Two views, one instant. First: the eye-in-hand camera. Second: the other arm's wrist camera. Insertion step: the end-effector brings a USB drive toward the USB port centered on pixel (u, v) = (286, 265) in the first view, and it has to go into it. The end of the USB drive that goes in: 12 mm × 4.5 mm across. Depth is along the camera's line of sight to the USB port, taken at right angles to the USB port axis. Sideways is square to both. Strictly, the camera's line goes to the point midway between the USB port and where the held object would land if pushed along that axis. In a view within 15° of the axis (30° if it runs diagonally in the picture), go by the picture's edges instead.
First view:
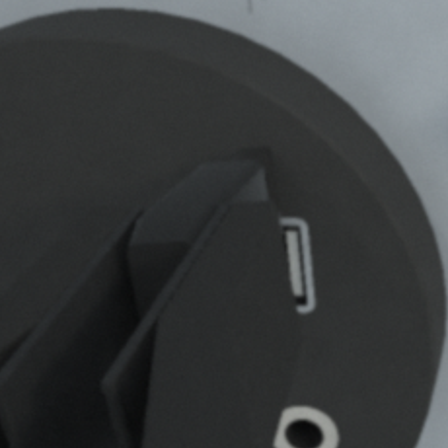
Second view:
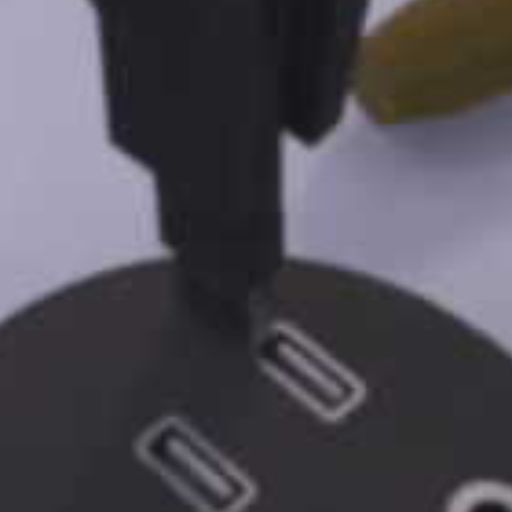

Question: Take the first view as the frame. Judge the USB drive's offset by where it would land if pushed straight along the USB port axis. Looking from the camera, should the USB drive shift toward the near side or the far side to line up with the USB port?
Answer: Far side
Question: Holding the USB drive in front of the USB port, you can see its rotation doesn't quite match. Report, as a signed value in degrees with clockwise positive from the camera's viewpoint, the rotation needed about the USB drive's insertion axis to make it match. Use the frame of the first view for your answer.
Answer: +4.4 degrees
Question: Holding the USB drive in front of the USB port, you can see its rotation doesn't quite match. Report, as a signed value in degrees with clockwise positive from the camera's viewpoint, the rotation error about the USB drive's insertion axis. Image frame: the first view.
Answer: -4.4 degrees
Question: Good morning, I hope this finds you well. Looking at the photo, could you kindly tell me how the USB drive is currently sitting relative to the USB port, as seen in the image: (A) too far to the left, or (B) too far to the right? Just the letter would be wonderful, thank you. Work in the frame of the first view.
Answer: A
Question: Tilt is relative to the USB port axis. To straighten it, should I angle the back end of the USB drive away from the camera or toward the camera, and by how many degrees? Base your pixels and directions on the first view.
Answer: Away from the camera, 7.9 degrees
